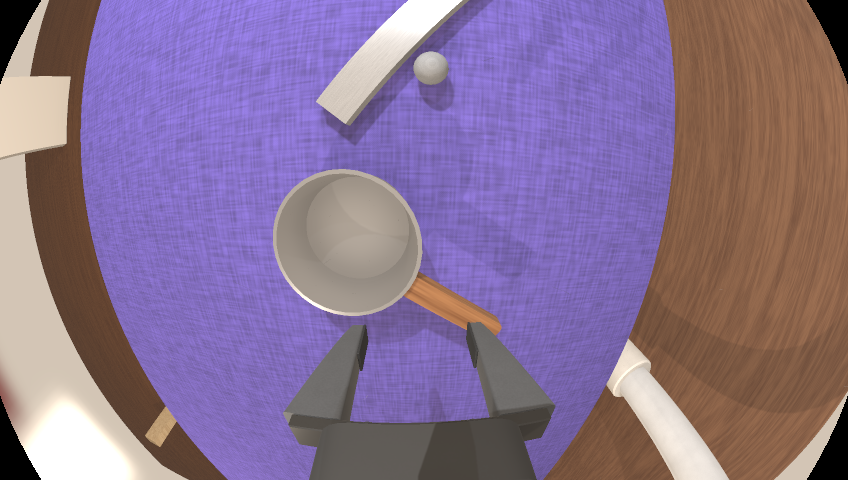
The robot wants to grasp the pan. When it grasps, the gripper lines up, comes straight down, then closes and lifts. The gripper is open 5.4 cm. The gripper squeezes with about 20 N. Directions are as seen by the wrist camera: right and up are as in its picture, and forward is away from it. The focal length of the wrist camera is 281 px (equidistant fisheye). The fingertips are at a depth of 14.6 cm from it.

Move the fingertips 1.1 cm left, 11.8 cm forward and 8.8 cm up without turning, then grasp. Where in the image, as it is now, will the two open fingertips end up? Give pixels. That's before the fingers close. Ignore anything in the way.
[380, 200] and [437, 199]

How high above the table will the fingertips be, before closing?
0.8 cm

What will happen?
It swings in the fingers, since they grip too far from its center of mass.

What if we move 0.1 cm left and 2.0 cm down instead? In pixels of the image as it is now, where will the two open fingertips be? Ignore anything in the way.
[367, 365] and [463, 363]

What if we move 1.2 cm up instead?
[366, 312] and [467, 310]

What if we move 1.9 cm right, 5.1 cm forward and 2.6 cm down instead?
[408, 344] and [481, 340]
